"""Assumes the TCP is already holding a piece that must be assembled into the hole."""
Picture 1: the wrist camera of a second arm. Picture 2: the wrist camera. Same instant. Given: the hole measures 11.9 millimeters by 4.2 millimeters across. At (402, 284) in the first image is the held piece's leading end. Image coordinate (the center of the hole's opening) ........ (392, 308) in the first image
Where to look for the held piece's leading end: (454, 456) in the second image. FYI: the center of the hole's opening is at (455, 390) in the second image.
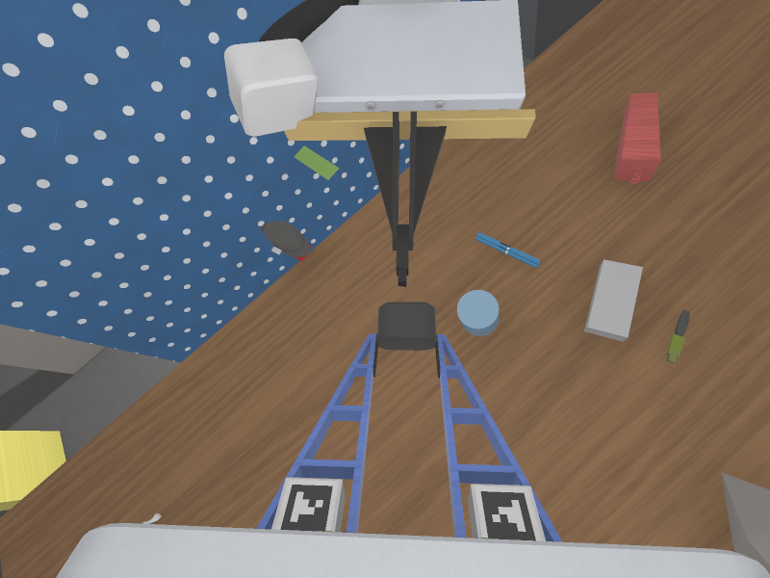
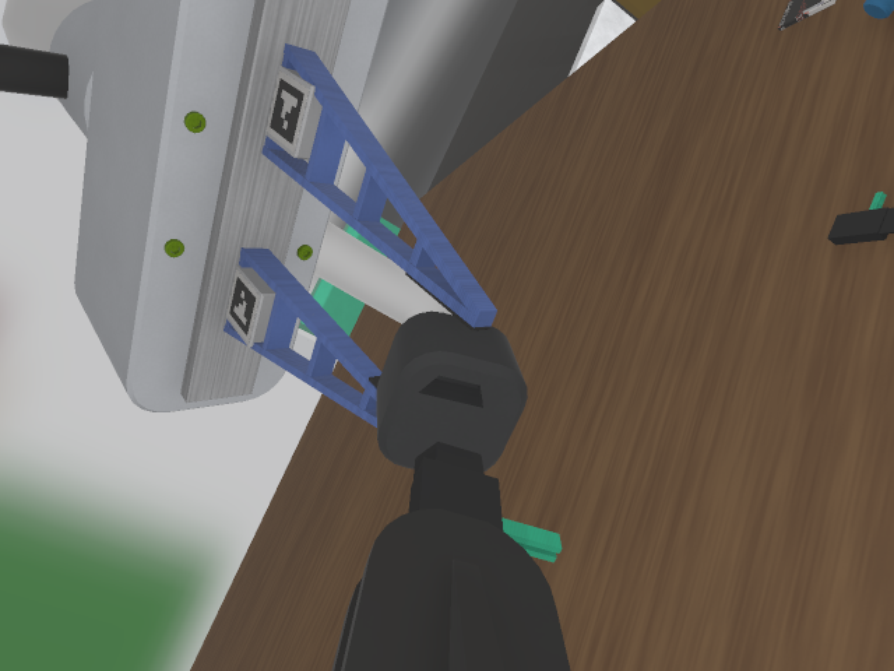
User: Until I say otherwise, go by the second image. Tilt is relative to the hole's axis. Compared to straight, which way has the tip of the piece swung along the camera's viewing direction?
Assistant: Away from the camera
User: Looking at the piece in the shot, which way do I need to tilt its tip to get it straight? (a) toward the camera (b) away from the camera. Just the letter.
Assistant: a
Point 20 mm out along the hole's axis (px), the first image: (393, 268)
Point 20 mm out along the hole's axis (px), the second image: (472, 470)
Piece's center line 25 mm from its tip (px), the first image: (403, 234)
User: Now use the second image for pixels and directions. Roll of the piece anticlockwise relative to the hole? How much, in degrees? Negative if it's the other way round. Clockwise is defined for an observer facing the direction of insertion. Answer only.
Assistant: 0
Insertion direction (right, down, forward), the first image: [-0.03, 0.92, -0.39]
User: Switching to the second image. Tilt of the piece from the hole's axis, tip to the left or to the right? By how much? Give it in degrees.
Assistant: Right, 7 degrees
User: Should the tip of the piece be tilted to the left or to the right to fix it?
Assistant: The tip should be tilted to the left.
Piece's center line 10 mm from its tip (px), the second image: (454, 501)
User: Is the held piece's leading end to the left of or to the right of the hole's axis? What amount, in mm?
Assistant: Left, 2.2 mm
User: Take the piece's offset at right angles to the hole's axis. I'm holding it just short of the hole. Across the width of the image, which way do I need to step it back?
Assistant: To the right.
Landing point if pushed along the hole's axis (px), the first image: (401, 308)
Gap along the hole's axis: 12.0 mm
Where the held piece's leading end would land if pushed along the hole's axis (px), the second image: (446, 411)
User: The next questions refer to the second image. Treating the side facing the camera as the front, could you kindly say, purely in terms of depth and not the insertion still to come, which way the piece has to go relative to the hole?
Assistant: Toward the front
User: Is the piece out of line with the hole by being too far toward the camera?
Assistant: No
